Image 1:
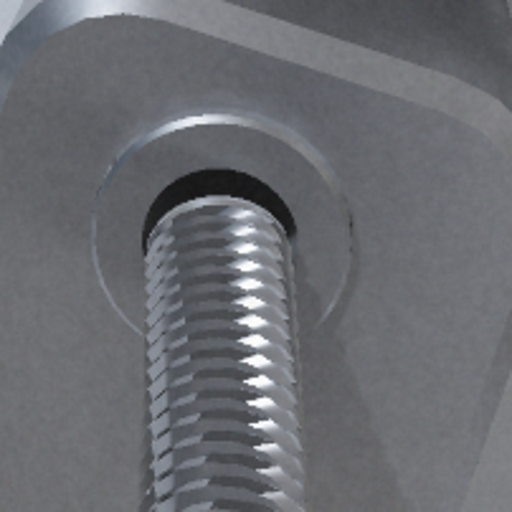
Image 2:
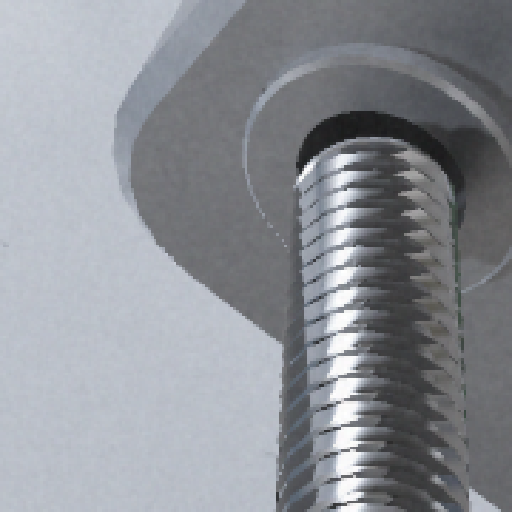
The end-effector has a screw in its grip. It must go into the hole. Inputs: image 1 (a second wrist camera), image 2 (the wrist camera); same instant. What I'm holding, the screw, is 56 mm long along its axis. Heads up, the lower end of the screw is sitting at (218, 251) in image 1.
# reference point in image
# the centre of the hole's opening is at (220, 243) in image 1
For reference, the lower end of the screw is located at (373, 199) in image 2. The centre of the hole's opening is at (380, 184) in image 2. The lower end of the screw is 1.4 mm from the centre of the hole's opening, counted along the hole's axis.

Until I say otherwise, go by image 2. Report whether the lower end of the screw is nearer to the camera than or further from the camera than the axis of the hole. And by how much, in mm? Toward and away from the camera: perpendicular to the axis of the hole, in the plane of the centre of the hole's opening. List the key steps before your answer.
Image 2: tip at (373, 199), hole at (380, 184)
Image 1: tip at (218, 251), hole at (220, 243)
Let g be the gap along the axis, d the offset away from image 2's camera, and s the offset to the right in image 2
s ≈ -0.1 mm
In image 2 it looks 1.0 mm out along the axis: 0.67 g + 0.74 d = 1.0
In image 1 it looks -0.1 mm across the axis (right is positive): -0.99 d + 0.11 s = -0.1
Solving: g = 1.4 mm, d = 0.1 mm
Final answer: Further, 0.1 mm

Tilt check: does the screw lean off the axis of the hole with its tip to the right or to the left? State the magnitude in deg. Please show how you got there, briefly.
Tip at (373, 199)
20 mm back along its center line: (373, 466)
If it were straight, that would be at (266, 454)
The difference has a component of 102.8 px to the right
At about 19.8 px/mm, that's 102.8 / 19.8 = 5.2 mm
Its tail end leans asin(5.2 / 20) = 15° that way, so its tip points to the left
Final answer: Left, 15 degrees
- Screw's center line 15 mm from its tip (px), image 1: (221, 423)
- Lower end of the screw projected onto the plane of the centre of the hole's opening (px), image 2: (379, 184)
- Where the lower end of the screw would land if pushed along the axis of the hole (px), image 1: (219, 242)
